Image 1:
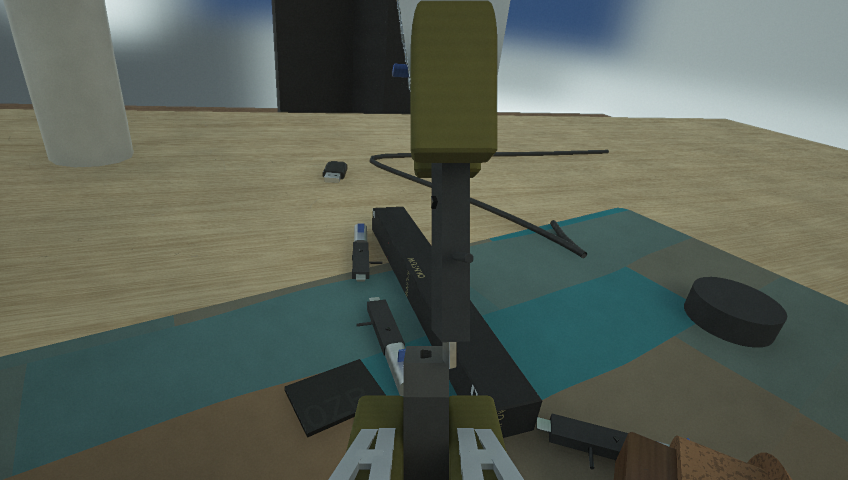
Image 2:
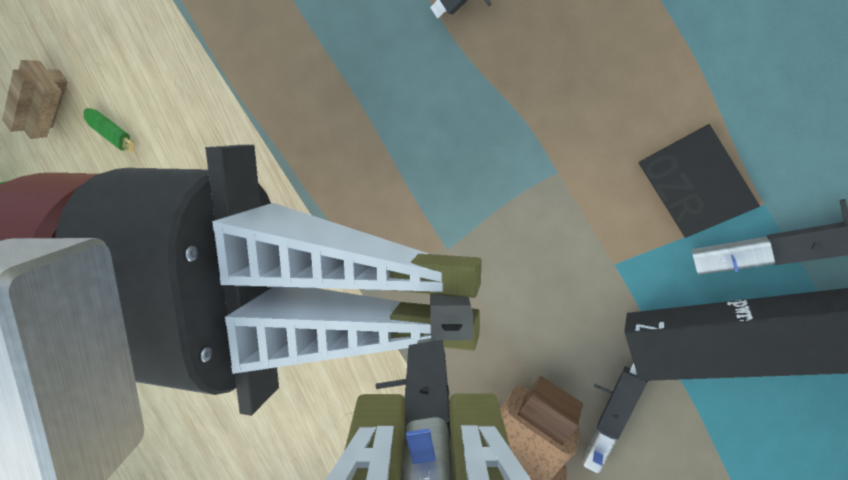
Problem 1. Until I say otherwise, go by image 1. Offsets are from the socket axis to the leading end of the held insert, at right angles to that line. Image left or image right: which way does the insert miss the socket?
Image right

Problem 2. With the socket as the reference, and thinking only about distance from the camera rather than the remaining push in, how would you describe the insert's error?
Closer to the camera than the target

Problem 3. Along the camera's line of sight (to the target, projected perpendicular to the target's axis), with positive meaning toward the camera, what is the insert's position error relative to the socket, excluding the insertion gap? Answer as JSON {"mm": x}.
{"mm": 6.9}

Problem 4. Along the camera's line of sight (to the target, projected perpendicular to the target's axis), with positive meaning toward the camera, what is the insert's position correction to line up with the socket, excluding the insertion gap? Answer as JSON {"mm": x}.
{"mm": -6.9}
